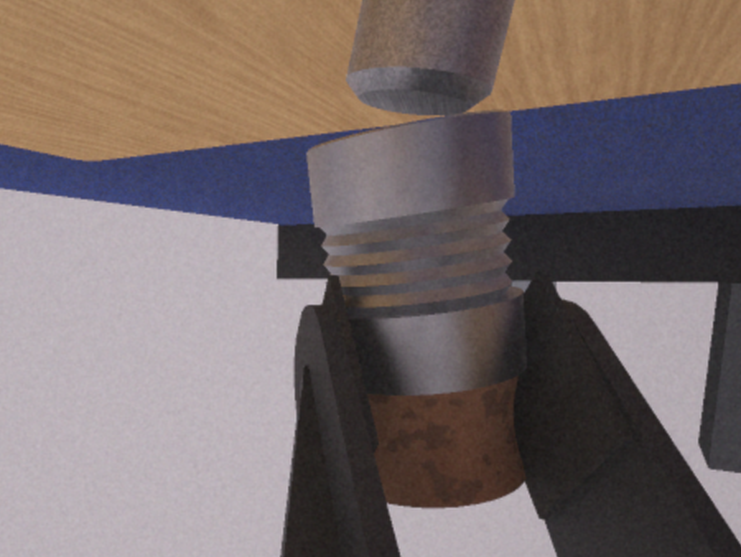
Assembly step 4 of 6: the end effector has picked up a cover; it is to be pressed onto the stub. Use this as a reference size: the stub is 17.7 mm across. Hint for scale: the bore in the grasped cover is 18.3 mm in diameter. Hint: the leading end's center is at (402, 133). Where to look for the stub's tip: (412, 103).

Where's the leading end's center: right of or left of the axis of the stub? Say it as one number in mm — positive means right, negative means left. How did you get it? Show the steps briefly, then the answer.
Leading end at (402, 133), stub at (412, 103)
Gap along the axis ≈ 3.8 mm
Pushed straight on, it lands at (410, 101)
Its miss has a component of 3.0 px left
Scale that way ≈ 8.19 px/mm
Offset = 3.0 / 8.19 = 0.4 mm
=> -0.4
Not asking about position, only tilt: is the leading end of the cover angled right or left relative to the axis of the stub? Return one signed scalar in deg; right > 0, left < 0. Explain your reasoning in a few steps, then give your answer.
Leading end at (402, 133)
30 mm back along its center line: (421, 359)
If it were straight, that would be at (352, 358)
The difference has a component of 68.1 px right
At about 7.6 px/mm, that's 68.1 / 7.6 = 9.0 mm
Its back end leans asin(9.0 / 30) = 17° that way, so its leading end points left
=> -17
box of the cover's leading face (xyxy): [306, 109, 509, 152]
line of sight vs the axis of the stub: 78°
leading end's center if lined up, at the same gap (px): (405, 134)
